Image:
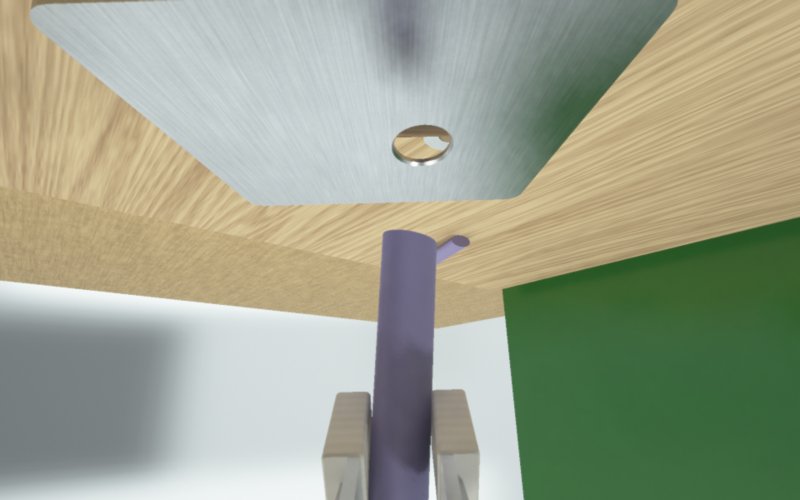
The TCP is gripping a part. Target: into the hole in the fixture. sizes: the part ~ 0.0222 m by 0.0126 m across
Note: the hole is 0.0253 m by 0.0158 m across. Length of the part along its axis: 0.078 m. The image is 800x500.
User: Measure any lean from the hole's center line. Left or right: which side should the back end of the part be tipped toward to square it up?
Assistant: Right

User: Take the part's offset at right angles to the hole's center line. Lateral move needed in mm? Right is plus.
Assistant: 4.0 mm

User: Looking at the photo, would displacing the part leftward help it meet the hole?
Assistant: No

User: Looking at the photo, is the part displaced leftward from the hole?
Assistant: Yes

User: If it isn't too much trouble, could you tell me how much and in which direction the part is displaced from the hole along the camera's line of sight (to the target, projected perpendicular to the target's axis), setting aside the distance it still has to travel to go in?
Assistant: 2.0 mm toward the camera

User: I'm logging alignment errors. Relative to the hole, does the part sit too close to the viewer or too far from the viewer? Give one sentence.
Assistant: It sits too close to the viewer.

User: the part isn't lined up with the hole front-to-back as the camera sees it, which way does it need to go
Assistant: back, away from the camera
